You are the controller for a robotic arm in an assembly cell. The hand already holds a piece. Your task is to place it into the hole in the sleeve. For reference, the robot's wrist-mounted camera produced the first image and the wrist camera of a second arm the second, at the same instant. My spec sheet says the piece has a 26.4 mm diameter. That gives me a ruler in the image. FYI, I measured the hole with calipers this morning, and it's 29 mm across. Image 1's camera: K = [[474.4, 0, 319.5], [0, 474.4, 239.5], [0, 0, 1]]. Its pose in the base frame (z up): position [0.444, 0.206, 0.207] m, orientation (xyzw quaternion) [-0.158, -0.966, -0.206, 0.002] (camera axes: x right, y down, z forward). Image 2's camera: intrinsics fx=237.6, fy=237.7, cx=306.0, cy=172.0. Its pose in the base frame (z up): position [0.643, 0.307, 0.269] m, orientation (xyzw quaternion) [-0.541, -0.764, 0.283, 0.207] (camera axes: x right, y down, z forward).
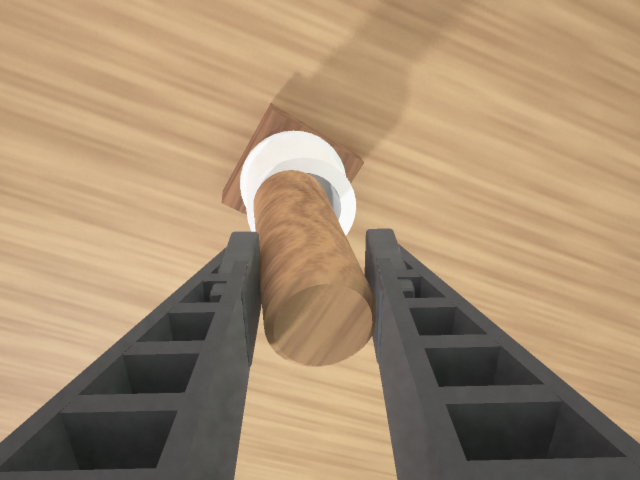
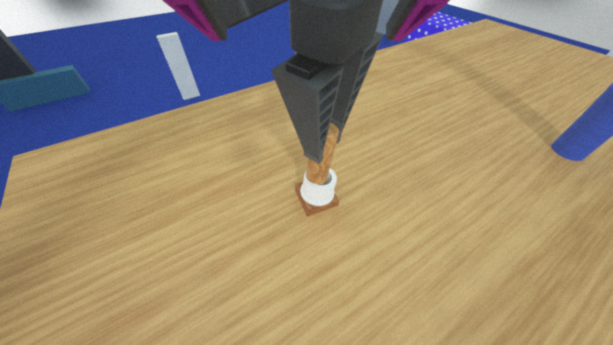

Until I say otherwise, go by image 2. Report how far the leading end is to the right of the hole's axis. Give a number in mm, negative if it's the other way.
-5
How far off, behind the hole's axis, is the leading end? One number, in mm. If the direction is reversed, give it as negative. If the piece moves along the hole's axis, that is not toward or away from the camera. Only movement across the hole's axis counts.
-3
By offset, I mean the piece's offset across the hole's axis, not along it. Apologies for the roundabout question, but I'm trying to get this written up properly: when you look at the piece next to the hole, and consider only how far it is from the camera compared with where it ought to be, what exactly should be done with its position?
Move it farther from the camera
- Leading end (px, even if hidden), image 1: (289, 203)
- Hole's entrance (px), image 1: (302, 210)
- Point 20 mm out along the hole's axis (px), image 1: (309, 234)
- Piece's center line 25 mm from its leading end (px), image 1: (298, 233)
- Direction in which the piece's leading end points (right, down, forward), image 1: [-0.16, -0.44, 0.88]
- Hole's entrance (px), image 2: (320, 176)
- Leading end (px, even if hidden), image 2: (316, 177)
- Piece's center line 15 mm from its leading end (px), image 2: (318, 168)
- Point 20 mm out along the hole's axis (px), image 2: (323, 165)
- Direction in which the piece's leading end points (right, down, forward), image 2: [-0.11, 0.68, 0.72]
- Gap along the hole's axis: 0 mm
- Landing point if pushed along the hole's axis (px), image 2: (316, 177)
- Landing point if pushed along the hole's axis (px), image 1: (289, 203)
